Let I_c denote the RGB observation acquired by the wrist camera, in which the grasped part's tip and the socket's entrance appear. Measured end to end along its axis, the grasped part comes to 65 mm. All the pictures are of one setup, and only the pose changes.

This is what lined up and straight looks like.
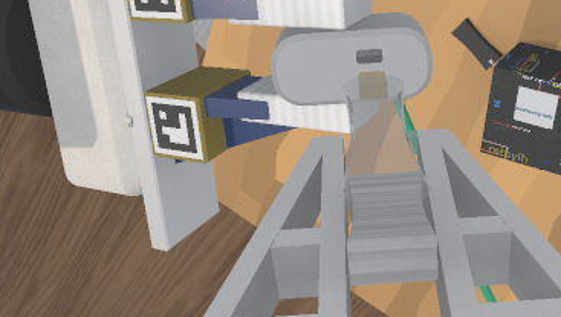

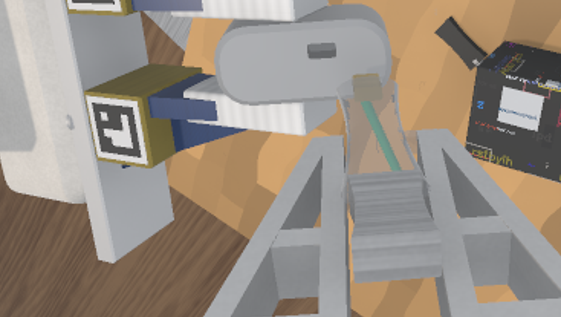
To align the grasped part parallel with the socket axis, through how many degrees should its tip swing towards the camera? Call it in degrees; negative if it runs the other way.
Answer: 1
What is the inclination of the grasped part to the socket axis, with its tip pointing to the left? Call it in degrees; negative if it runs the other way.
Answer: 1
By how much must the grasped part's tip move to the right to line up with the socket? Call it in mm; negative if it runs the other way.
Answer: -8.3
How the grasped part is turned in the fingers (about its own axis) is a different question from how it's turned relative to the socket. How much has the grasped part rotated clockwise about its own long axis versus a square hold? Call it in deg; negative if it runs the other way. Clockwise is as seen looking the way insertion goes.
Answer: 0
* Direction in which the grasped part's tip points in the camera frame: [-0.04, -0.31, 0.95]

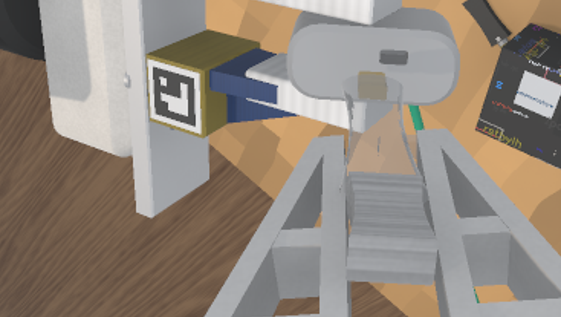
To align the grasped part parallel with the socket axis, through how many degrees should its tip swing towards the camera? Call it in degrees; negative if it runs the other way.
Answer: 5
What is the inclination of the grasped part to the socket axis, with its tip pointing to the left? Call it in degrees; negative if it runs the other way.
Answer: 2
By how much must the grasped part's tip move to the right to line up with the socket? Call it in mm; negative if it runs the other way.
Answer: 4.5
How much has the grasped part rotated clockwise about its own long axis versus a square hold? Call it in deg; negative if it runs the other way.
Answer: 8
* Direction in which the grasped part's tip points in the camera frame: [-0.01, -0.32, 0.95]

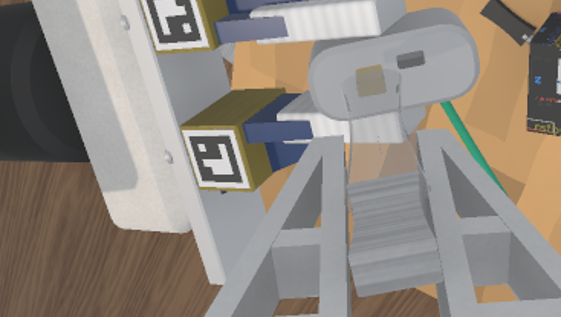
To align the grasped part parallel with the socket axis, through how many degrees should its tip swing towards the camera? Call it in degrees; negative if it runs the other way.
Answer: -1
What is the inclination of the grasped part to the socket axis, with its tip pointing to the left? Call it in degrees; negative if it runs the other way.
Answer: 0
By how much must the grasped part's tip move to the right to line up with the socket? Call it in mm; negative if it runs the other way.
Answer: 8.3
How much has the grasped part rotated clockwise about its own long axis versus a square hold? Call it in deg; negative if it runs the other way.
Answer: -8
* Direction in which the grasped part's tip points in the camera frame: [-0.03, -0.35, 0.94]

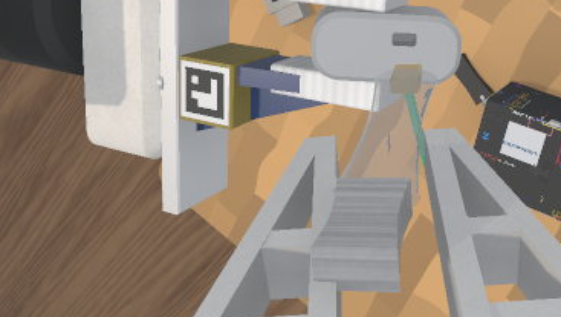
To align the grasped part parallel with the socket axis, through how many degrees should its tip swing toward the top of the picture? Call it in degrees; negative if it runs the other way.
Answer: -6
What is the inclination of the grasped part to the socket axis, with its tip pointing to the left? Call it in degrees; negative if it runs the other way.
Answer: -10
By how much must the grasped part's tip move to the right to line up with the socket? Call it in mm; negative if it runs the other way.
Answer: 1.4
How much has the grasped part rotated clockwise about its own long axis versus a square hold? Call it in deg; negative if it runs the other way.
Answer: 0
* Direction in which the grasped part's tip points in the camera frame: [0.16, -0.36, 0.92]

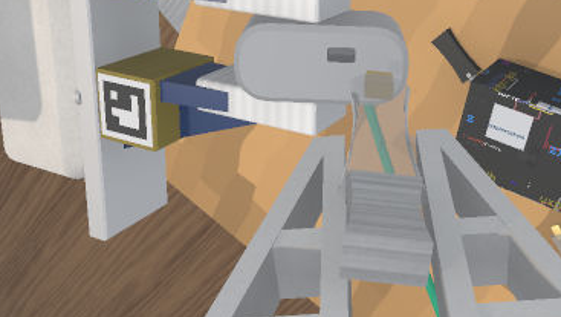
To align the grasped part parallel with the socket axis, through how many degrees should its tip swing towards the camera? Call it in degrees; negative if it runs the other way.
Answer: 0
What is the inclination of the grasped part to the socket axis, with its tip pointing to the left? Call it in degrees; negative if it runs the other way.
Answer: -2
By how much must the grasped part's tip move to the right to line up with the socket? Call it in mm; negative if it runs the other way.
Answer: -6.9
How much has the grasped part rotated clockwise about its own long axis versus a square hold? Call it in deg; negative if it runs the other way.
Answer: 10
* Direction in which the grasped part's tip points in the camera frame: [0.02, -0.32, 0.95]

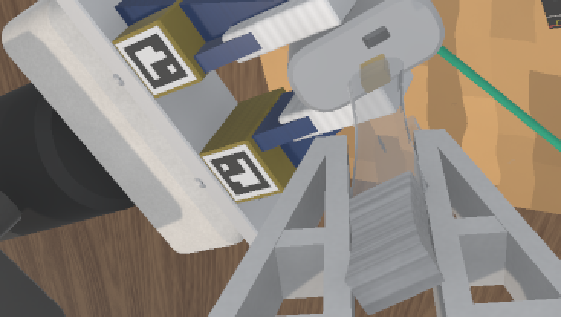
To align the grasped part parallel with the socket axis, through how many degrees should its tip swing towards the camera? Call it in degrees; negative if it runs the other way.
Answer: 1
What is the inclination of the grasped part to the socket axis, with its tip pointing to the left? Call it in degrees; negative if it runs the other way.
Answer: -3
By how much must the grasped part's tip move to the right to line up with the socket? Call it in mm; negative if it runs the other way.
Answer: 1.7
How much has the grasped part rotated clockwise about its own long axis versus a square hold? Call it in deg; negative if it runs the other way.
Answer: -25
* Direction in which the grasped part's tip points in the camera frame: [-0.01, -0.40, 0.92]

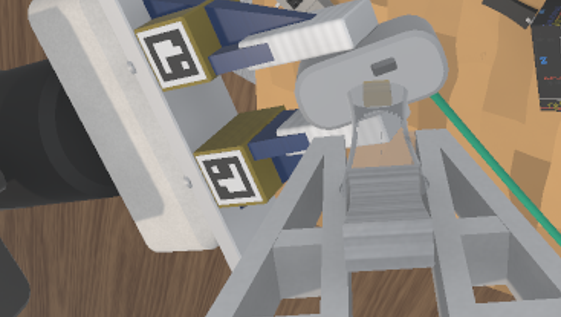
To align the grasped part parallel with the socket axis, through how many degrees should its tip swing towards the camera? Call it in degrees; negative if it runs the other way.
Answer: 4
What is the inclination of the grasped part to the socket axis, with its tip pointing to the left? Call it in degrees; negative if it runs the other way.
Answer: -1
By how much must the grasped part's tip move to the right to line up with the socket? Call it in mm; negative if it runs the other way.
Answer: 2.1
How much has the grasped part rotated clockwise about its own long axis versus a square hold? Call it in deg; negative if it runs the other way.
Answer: 0
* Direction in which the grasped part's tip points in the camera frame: [0.01, -0.27, 0.96]
